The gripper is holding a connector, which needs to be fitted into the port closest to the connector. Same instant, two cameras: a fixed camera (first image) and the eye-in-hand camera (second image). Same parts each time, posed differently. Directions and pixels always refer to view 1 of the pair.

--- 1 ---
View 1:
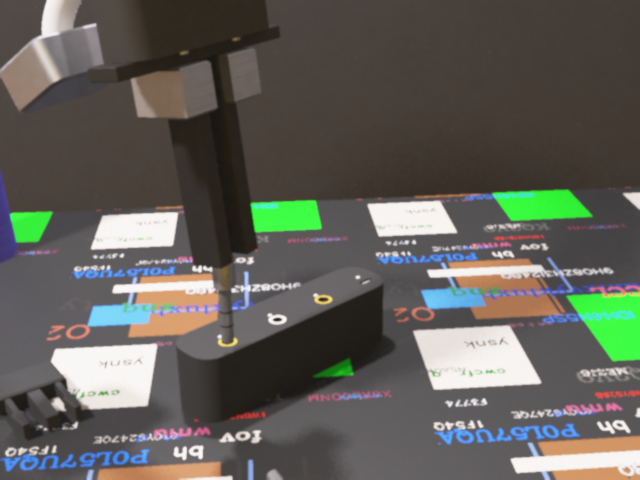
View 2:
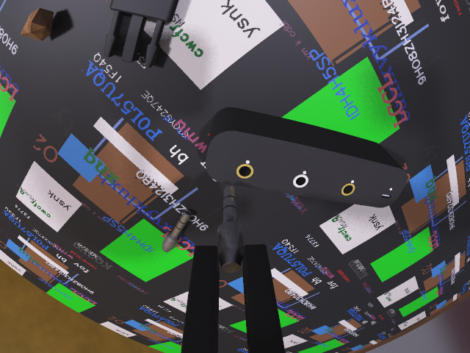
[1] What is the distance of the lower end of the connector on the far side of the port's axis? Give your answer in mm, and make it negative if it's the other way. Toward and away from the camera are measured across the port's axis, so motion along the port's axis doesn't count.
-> -11
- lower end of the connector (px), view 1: x=227, y=341

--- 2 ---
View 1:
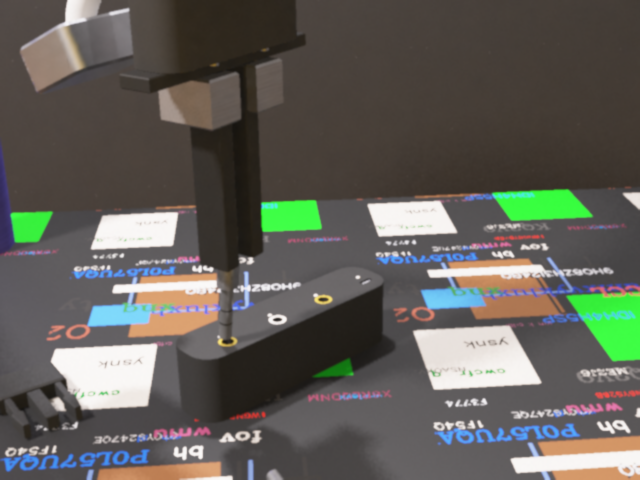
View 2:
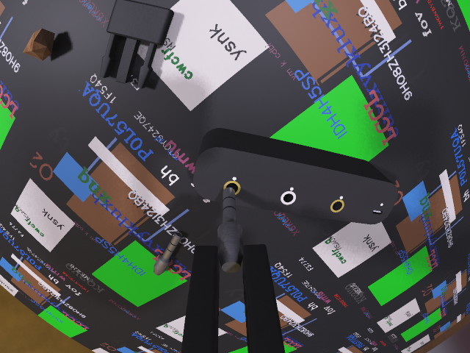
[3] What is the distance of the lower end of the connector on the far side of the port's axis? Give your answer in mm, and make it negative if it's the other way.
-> -1
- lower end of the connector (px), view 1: x=225, y=337
